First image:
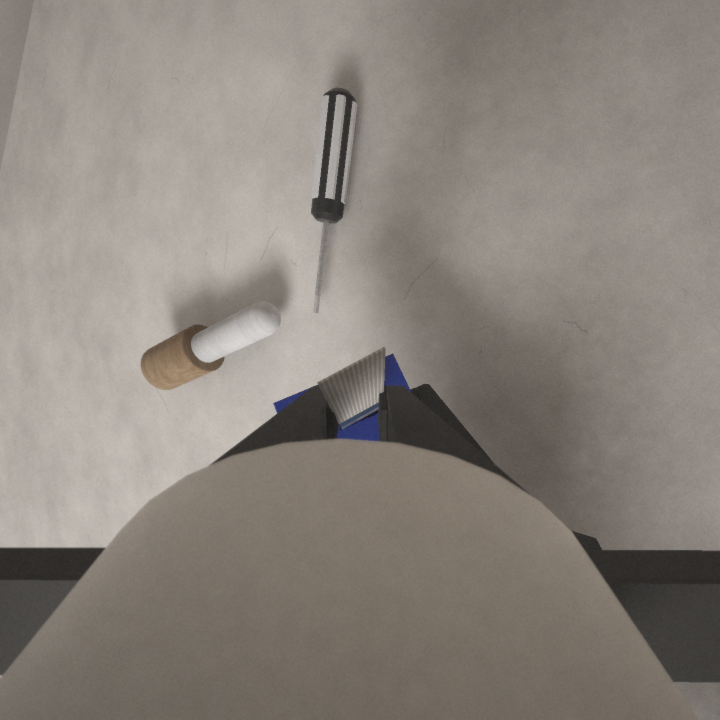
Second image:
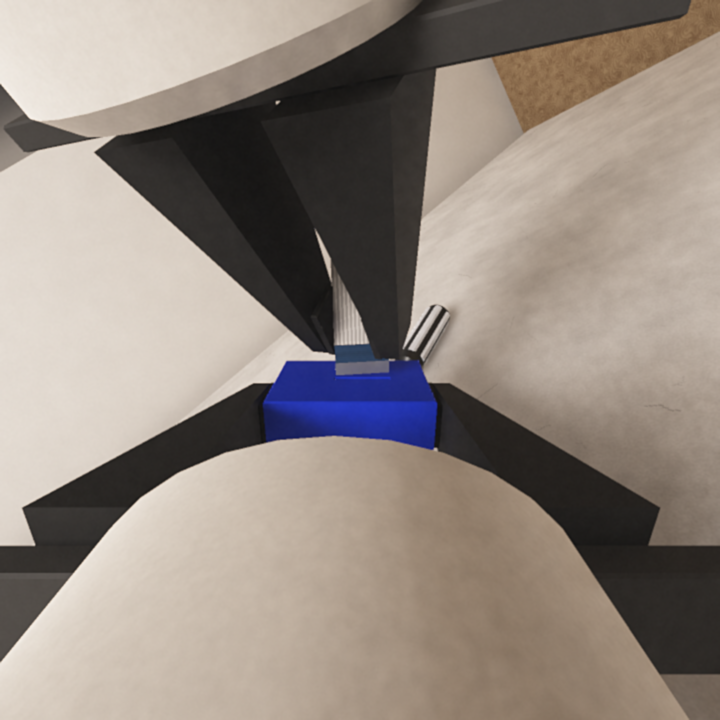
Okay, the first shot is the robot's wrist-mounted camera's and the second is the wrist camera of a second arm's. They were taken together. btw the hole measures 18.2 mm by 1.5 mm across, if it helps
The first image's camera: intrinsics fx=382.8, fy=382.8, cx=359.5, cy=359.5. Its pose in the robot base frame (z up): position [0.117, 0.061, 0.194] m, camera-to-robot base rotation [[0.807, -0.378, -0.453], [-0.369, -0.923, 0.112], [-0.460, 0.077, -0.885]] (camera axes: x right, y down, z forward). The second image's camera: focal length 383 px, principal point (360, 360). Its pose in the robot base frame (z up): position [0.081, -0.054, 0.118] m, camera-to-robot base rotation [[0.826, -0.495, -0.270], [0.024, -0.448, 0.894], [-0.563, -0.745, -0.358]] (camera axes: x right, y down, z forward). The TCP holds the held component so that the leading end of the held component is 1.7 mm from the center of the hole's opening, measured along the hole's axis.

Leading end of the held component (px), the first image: (362, 416)
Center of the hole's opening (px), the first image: (362, 417)
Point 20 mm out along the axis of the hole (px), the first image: (364, 410)
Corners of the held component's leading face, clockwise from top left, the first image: (340, 427), (382, 404), (383, 406), (342, 429)
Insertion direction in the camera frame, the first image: [-0.03, 0.26, 0.96]
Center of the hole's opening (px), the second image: (362, 378)
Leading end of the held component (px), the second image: (362, 373)
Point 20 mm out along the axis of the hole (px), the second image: (362, 319)
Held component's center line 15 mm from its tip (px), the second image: (361, 328)
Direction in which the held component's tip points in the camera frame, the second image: [0.03, 0.97, 0.23]
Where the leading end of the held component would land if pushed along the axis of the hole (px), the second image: (362, 378)
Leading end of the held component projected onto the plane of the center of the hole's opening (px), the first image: (362, 417)

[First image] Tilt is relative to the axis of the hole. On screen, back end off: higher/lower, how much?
Higher, 5°

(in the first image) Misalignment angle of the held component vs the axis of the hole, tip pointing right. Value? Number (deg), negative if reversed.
4

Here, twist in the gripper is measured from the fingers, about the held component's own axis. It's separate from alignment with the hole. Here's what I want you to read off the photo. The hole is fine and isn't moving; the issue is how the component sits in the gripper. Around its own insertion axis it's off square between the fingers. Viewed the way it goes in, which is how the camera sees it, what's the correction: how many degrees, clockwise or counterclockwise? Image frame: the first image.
29 degrees clockwise

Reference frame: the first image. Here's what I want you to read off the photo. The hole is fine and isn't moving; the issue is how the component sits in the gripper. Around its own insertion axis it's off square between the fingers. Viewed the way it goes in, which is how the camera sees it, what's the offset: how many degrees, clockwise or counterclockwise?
29 degrees counterclockwise

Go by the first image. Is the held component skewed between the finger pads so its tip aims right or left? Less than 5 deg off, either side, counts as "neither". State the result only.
neither

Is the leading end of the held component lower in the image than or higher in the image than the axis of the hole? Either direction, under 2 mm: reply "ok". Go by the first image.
ok

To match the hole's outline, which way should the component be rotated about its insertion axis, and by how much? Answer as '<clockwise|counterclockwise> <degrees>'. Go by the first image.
clockwise 5

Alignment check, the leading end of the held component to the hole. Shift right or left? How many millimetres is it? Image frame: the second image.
Left, 0.1 mm
